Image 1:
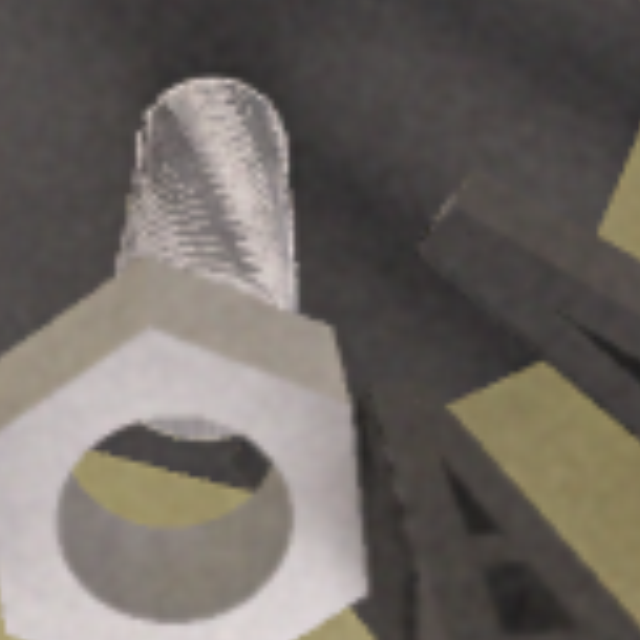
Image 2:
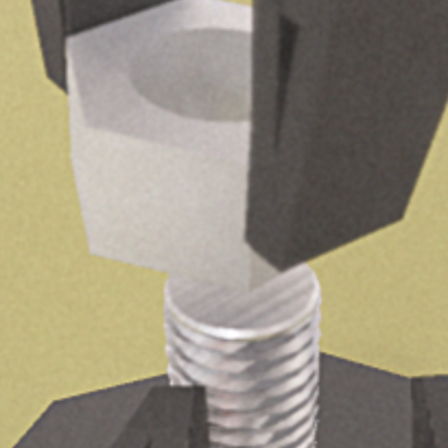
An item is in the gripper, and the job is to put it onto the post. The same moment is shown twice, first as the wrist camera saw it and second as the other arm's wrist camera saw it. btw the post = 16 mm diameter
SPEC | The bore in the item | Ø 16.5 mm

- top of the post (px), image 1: [201, 360]
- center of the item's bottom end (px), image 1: [171, 433]
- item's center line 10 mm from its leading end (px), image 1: [173, 497]
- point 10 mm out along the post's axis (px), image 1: [198, 419]
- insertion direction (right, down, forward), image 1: [0.02, -0.42, 0.91]
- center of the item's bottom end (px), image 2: [216, 197]
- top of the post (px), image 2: [241, 284]
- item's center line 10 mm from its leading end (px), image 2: [220, 107]
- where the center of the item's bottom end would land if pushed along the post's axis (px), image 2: [219, 279]
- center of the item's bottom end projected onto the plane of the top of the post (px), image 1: [176, 373]
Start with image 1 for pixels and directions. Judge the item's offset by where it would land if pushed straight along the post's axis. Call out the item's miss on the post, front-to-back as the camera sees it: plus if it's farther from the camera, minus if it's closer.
+1.4 mm
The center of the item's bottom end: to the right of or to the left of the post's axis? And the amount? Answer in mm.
left, 2.0 mm
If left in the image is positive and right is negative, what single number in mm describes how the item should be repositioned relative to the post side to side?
-2.0 mm
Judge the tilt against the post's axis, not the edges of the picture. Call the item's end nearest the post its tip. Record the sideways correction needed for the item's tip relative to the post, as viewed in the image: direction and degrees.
Right, 3°
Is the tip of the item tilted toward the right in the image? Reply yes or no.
no
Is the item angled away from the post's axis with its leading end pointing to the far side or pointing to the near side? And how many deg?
far side, 2 deg
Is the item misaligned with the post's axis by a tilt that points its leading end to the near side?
no
